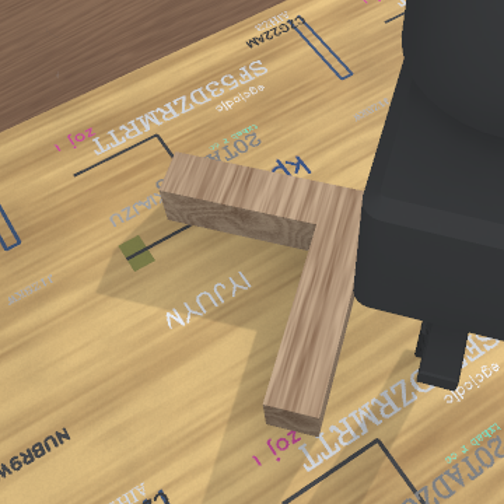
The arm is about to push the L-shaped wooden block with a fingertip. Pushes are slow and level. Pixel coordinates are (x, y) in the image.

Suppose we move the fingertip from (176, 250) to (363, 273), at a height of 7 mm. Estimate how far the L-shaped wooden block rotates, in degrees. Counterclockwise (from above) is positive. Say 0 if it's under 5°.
0
